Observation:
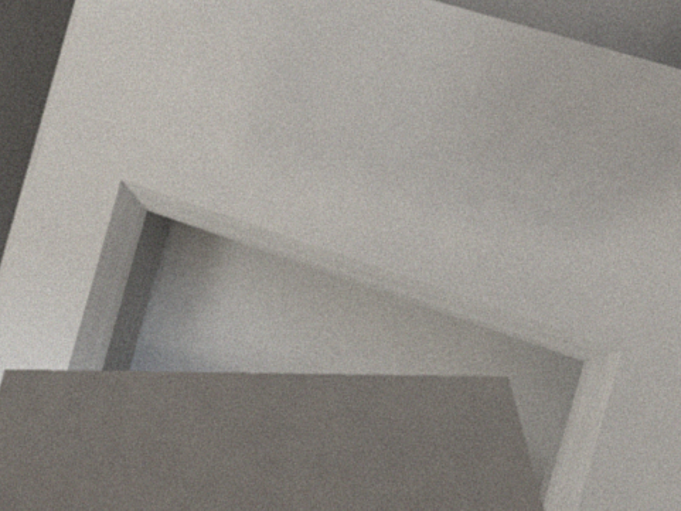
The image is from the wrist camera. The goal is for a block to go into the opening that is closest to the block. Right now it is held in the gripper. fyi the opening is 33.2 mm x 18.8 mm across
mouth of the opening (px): (314, 414)
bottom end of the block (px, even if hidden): (254, 454)
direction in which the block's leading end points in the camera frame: [0.02, -0.36, 0.93]
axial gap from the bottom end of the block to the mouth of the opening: 21.8 mm
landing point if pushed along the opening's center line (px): (329, 360)

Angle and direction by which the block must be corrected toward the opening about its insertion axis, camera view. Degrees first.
13° clockwise

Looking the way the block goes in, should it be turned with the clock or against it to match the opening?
With it

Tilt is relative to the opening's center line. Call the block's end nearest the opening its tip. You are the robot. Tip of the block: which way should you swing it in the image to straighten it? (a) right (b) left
a

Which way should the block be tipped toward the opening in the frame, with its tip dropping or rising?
dropping

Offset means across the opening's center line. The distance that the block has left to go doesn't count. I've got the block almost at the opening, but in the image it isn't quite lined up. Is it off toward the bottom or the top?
top

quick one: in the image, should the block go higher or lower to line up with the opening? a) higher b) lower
b

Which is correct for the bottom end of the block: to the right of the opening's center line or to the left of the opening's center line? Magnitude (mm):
1.1 mm right

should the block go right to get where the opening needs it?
no
